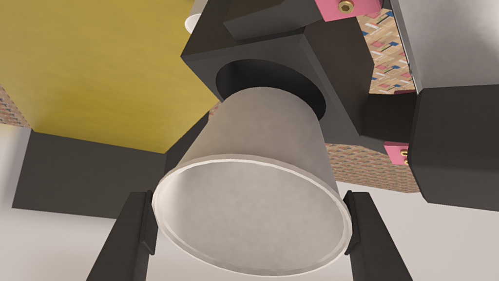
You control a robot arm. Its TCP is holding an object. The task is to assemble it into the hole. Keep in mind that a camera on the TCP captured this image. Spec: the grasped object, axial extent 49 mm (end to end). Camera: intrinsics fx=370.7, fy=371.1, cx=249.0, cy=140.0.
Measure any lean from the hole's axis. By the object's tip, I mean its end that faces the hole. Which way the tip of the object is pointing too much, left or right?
It points too much to the left.
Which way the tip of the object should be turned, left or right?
It should be turned to the right.
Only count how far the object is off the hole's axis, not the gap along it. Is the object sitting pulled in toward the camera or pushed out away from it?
Pushed out away from the camera, 7.5 mm.
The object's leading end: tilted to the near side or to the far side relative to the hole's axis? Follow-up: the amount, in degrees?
21 degrees to the far side
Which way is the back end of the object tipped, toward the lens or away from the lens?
Toward the lens
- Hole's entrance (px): [269, 97]
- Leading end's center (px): [266, 130]
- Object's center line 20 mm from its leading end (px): [260, 164]
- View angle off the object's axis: 42 degrees
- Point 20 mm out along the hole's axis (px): [255, 138]
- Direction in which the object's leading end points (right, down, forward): [0.15, -0.68, 0.71]
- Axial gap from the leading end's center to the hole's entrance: 11.3 mm
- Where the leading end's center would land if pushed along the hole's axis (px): [273, 108]
